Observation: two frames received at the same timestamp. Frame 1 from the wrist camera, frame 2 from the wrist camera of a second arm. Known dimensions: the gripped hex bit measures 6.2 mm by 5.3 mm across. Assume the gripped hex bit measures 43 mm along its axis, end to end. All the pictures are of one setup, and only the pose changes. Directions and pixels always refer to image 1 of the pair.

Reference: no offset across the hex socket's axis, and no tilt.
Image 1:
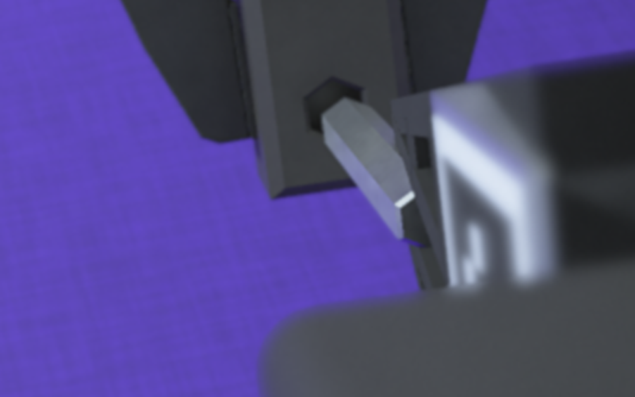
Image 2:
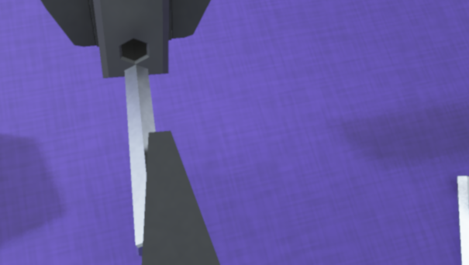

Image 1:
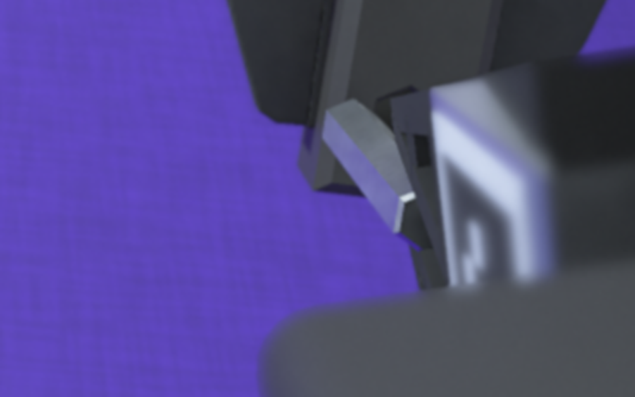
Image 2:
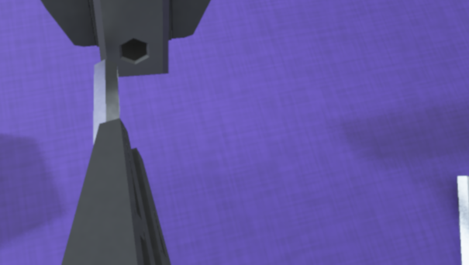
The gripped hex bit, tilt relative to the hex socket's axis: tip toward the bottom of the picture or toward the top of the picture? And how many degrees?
0°

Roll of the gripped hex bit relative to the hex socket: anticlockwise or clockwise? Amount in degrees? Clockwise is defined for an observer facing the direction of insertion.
0°
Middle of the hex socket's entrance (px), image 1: (404, 121)

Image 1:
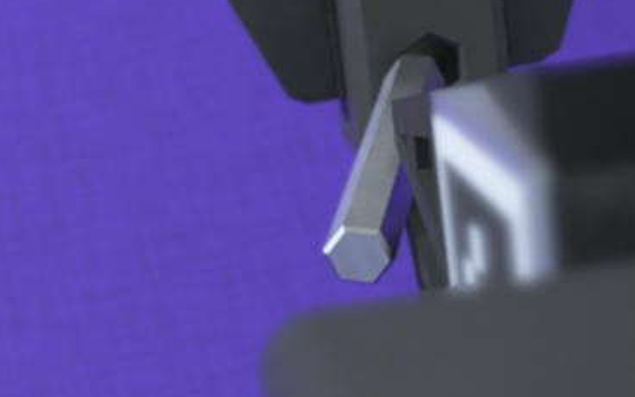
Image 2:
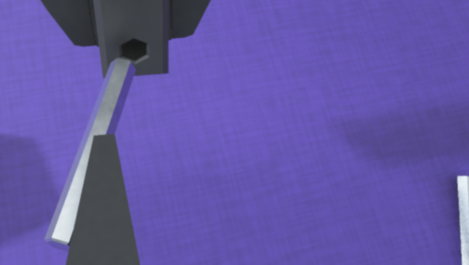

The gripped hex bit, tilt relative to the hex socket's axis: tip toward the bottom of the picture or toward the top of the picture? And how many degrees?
Up, 13°

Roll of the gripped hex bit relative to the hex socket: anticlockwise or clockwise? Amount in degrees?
Anticlockwise, 20°
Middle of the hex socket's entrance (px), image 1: (432, 68)
